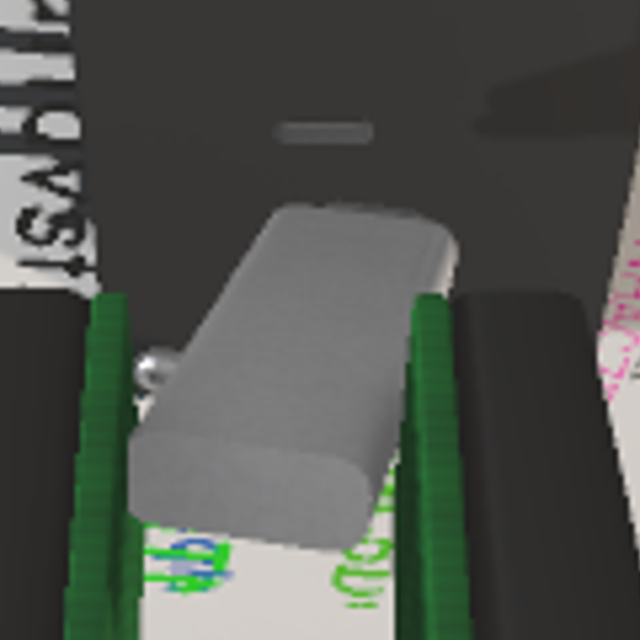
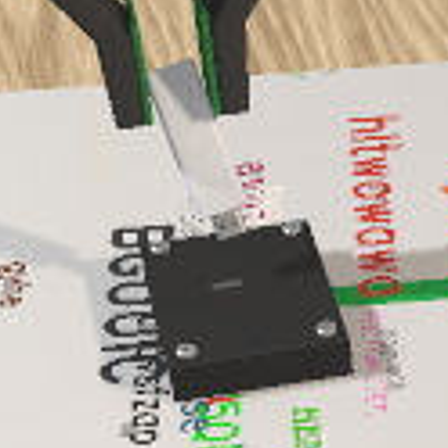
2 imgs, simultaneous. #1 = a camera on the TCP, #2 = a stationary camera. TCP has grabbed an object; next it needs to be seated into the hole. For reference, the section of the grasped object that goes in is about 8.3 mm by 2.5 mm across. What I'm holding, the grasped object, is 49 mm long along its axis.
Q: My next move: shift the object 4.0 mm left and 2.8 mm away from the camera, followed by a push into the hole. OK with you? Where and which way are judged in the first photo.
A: Not yet. Tilt the object's tail end 10.0° right and 28.2° away from the camera, pivoting on its tip. Then make that move, and push it straight in.
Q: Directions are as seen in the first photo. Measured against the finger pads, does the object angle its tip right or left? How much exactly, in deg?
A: Right, 11.6°
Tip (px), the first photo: (374, 219)
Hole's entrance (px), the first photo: (324, 132)
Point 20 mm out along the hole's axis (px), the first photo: (327, 305)
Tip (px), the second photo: (233, 235)
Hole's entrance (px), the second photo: (227, 284)
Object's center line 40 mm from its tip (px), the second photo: (179, 96)
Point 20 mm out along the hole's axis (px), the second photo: (218, 221)
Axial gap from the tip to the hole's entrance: 13.3 mm
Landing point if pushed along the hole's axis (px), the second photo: (239, 277)
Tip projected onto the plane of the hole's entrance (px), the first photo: (369, 107)
